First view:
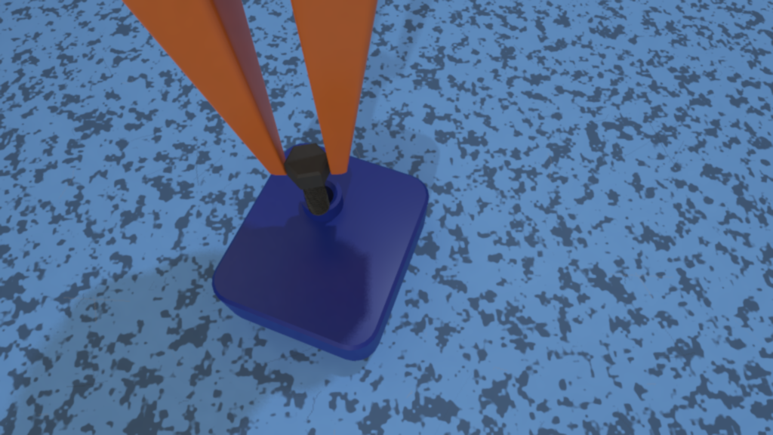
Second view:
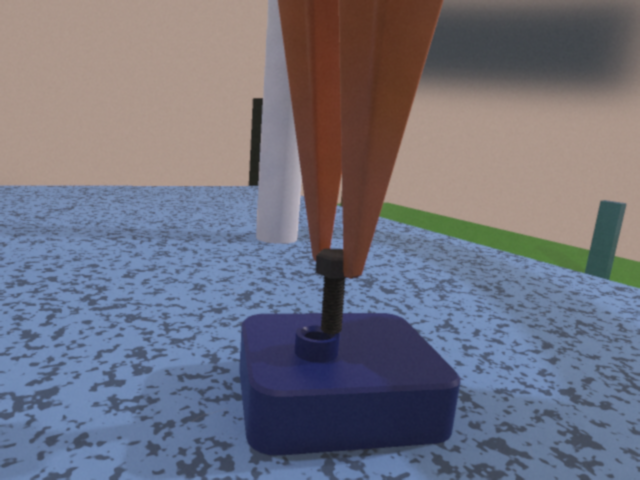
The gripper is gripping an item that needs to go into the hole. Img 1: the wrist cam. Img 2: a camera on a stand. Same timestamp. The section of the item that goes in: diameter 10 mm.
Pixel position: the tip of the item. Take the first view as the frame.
(319, 206)
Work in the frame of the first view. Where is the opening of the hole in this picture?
(320, 193)
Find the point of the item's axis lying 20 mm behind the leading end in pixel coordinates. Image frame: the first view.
(312, 182)
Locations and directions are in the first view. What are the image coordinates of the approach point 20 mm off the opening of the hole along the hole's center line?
(314, 170)
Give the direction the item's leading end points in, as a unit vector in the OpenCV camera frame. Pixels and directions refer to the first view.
[0.00, 0.49, 0.87]
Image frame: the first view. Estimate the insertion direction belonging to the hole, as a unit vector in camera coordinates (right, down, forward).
[-0.01, 0.45, 0.89]
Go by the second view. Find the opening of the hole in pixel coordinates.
(317, 332)
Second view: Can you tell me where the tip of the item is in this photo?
(331, 329)
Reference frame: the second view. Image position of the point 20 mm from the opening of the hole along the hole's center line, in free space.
(321, 290)
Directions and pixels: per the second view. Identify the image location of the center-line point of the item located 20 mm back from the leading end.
(333, 288)
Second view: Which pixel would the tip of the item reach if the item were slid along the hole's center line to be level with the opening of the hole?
(331, 330)
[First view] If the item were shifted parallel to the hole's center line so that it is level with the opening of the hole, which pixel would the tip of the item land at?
(319, 206)
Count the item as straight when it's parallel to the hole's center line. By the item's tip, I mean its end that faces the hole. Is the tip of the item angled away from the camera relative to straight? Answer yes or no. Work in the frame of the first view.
no
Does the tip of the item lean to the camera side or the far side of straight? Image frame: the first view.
It leans to the camera side, by 2°.
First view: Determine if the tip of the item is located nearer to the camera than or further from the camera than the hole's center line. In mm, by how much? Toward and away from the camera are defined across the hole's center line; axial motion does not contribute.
nearer, 6.7 mm
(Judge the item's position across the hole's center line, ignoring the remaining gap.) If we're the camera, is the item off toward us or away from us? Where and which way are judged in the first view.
toward us
